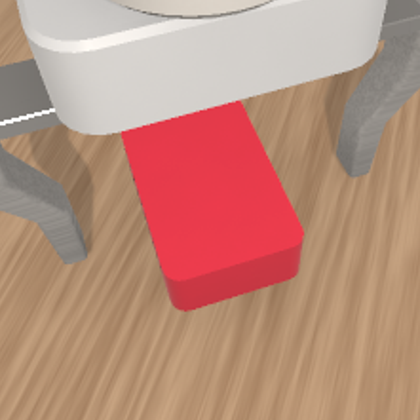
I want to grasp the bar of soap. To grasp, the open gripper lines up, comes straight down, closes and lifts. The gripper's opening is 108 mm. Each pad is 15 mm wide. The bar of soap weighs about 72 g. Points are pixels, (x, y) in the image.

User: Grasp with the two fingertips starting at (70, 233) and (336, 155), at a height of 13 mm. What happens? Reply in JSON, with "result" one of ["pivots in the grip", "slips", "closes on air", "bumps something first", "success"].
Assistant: {"result": "success"}
